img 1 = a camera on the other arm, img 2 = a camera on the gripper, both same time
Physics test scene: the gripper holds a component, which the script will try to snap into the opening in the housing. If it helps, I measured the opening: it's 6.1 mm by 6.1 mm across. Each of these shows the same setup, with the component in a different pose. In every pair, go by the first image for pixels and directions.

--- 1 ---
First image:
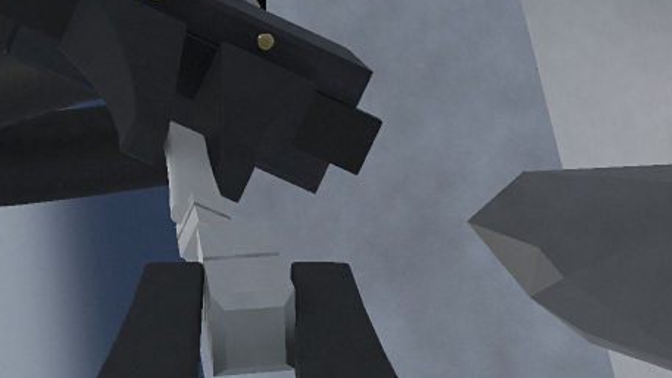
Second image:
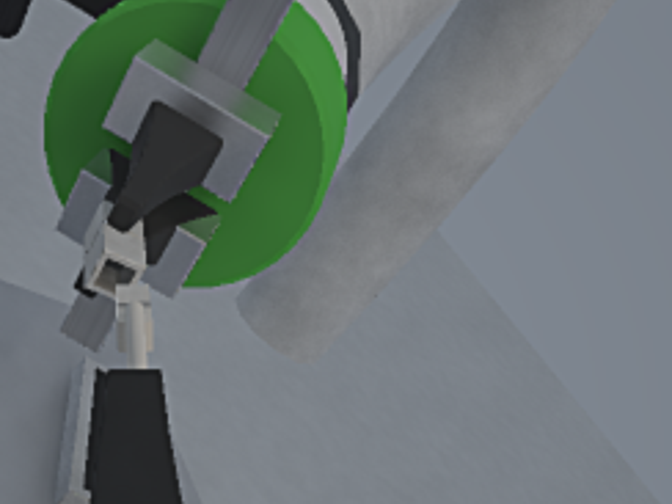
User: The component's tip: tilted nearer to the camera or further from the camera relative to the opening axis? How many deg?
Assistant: 0°
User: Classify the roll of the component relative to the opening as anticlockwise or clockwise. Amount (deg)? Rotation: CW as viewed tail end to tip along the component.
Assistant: anticlockwise, 27°
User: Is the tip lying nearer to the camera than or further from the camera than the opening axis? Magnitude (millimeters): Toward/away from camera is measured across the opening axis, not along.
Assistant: further, 1.4 mm
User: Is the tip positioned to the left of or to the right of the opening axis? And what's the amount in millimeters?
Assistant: left, 2.7 mm
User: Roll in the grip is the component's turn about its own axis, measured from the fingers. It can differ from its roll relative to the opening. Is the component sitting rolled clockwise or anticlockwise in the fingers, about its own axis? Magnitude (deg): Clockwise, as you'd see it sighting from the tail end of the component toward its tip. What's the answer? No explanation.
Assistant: 0°
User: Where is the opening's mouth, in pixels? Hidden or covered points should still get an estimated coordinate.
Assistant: [232, 257]
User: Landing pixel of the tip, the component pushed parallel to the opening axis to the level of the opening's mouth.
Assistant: [214, 274]

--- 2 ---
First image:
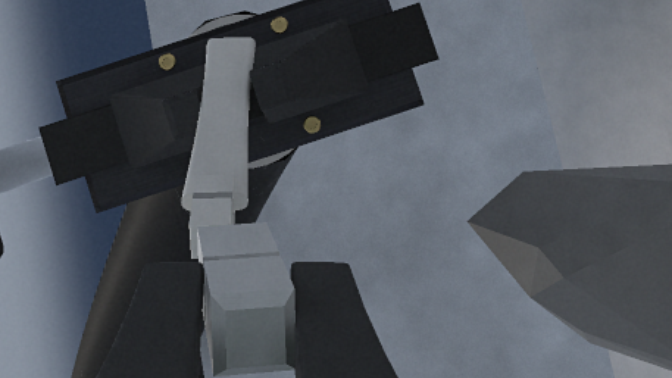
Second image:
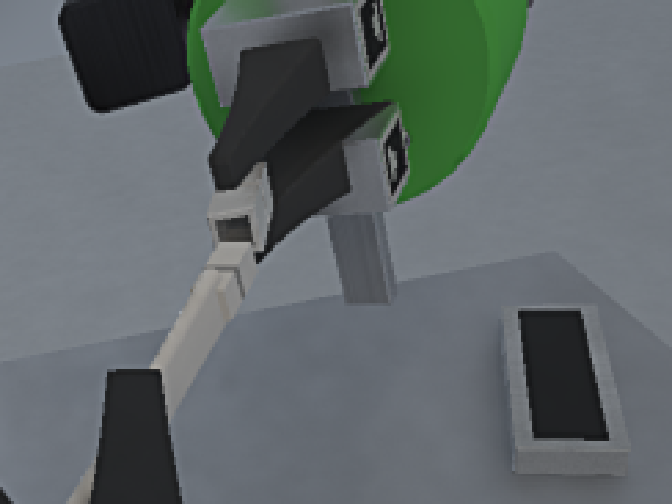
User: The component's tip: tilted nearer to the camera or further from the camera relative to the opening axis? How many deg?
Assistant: further, 14°
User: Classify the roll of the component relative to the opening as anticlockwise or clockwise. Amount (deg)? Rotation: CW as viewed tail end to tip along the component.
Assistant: clockwise, 1°
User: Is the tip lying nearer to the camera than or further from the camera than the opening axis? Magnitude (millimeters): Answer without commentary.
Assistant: further, 2.3 mm
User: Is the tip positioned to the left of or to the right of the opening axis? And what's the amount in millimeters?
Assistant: left, 2.4 mm
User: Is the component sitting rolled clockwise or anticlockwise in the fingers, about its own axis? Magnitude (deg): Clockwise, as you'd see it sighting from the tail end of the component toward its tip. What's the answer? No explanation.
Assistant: anticlockwise, 15°
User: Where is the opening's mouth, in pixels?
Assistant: [232, 257]
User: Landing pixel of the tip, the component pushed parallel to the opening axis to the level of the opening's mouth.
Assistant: [219, 279]

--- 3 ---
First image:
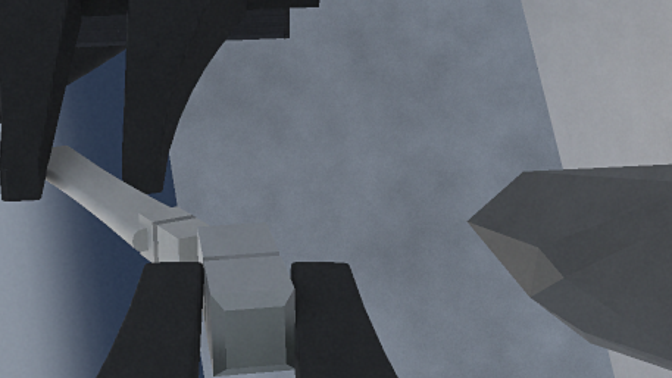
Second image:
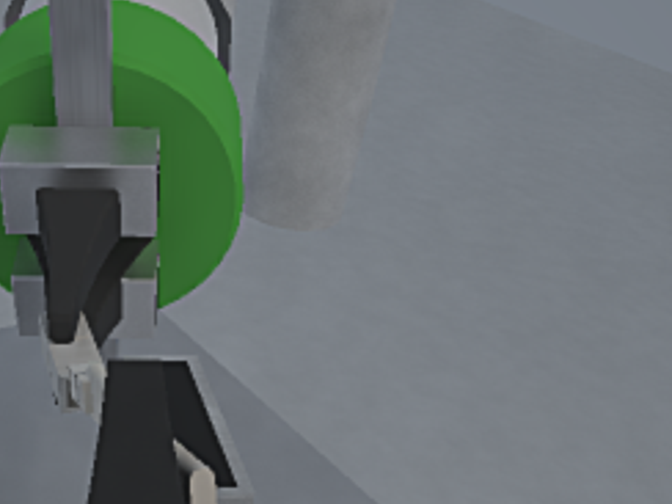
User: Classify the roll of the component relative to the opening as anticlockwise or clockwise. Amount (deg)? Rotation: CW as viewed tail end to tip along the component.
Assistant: 0°
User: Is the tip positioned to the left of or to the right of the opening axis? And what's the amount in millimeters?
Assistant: left, 4.1 mm
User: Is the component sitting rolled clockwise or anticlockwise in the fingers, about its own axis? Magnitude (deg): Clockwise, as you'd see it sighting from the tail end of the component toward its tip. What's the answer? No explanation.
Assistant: 0°
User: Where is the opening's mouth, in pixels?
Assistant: [232, 257]
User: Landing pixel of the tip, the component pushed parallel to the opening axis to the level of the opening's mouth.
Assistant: [199, 260]

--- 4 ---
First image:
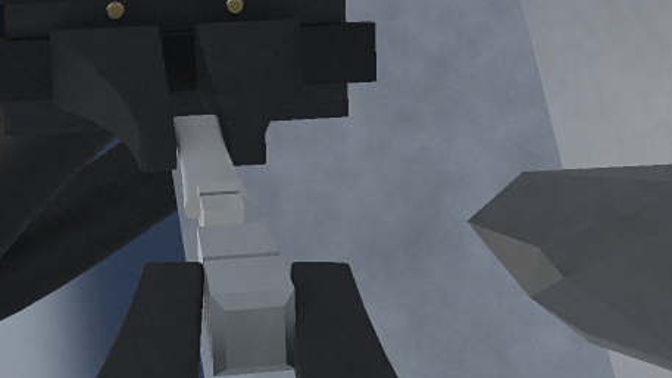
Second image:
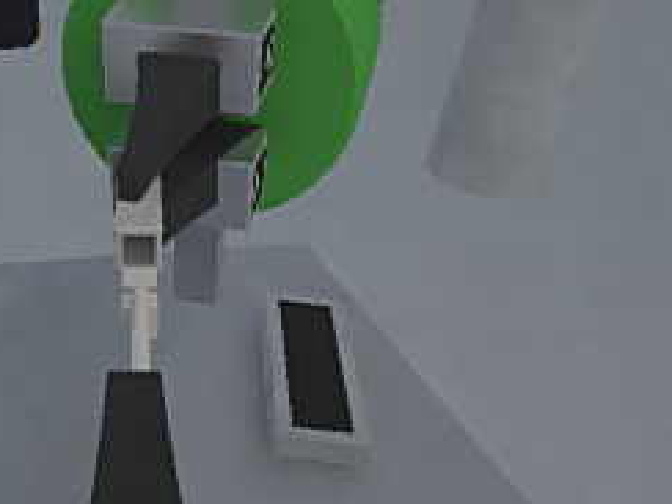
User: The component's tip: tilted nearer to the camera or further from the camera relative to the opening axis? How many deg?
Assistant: 0°
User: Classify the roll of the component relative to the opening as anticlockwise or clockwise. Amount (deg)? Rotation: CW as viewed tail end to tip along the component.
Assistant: 0°
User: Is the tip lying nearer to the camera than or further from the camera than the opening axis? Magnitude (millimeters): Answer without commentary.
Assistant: 0.0 mm
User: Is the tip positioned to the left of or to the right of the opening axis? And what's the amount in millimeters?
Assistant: 0.0 mm
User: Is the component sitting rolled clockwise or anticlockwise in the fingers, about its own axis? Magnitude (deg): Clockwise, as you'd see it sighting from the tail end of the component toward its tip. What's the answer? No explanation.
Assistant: 0°
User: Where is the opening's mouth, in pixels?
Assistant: [232, 257]
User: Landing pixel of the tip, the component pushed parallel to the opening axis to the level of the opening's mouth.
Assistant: [232, 257]

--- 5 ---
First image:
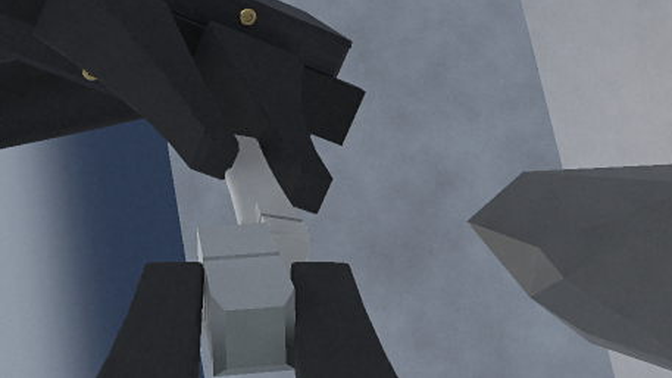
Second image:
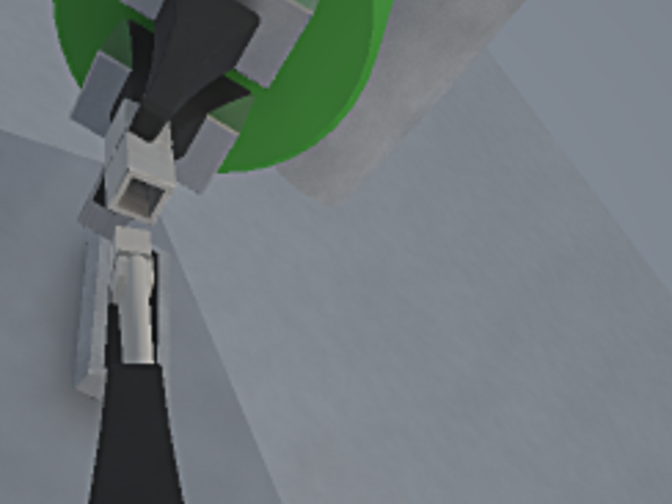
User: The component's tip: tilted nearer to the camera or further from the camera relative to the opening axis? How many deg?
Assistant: nearer, 1°
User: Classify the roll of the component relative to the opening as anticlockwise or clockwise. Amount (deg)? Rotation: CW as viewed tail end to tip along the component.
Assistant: anticlockwise, 13°
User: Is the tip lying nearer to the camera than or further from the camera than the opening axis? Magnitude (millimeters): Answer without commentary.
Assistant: further, 3.2 mm
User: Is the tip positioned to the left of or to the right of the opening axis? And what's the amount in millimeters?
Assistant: right, 6.4 mm
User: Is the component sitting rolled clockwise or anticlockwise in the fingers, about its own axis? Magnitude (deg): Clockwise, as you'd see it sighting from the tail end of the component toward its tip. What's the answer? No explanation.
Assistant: clockwise, 12°
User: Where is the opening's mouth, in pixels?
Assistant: [232, 257]
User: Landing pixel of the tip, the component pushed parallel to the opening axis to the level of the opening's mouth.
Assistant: [288, 262]
